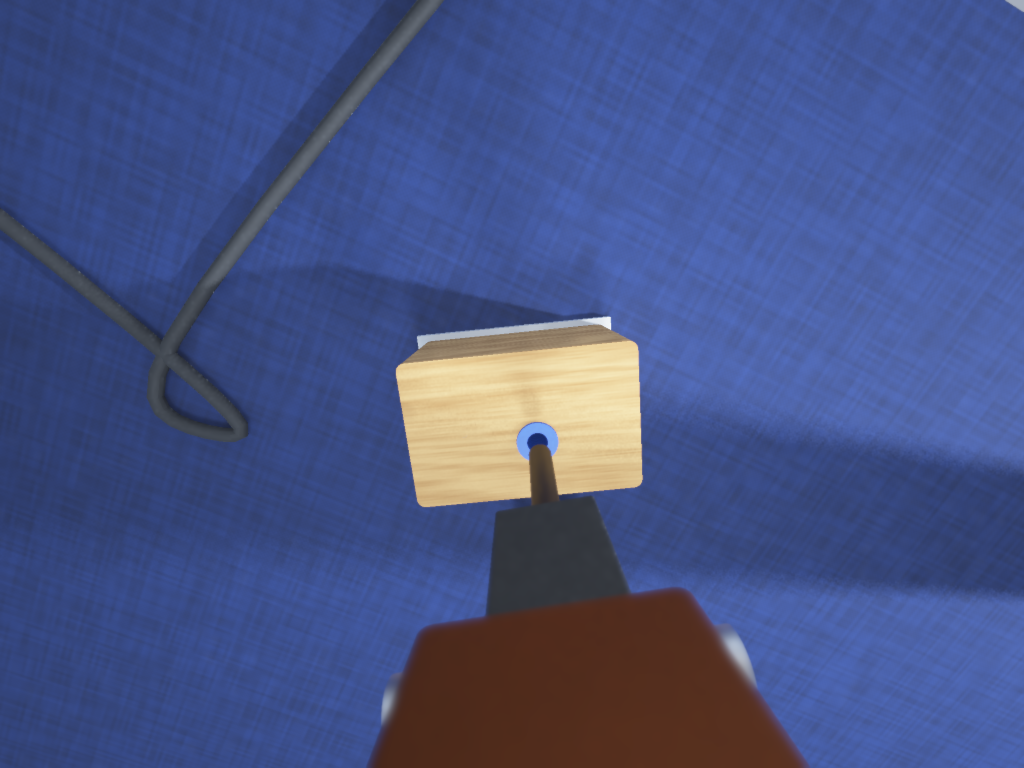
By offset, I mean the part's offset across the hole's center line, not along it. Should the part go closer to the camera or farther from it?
Farther

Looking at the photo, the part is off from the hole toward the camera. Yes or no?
Yes

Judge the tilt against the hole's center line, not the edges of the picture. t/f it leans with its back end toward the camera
false

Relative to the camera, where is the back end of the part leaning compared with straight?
Away from the camera

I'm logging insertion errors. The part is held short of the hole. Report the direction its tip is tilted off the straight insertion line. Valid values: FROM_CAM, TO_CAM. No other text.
TO_CAM
